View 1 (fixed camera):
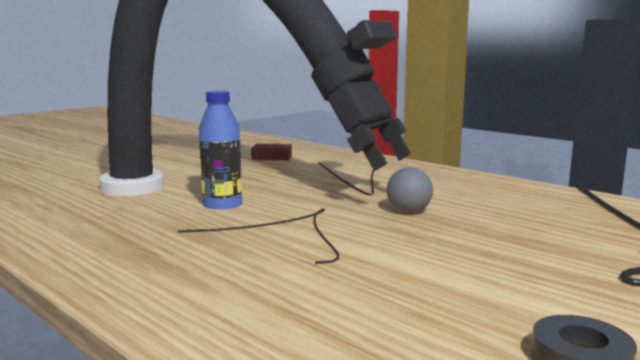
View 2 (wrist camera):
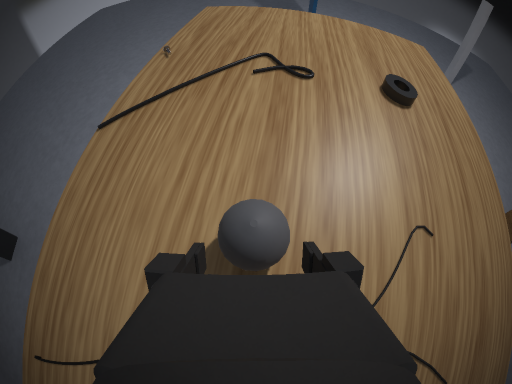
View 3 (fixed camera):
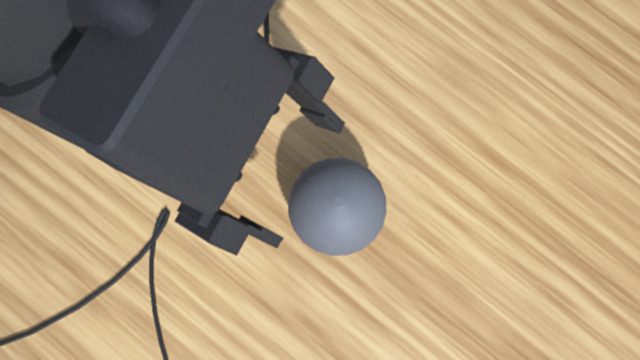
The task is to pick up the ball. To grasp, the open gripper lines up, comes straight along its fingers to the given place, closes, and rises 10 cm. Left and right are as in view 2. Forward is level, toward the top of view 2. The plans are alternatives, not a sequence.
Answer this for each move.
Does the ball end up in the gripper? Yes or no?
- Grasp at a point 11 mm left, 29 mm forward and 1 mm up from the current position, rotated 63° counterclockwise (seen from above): No
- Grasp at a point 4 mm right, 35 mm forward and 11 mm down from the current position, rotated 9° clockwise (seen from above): No
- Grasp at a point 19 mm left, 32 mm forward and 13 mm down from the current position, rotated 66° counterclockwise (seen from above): No
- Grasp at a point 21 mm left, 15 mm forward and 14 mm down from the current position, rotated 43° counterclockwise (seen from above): No
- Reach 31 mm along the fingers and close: Yes
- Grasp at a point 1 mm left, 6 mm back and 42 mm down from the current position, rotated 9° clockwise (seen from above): No
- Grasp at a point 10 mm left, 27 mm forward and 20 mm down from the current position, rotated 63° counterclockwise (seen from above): Yes
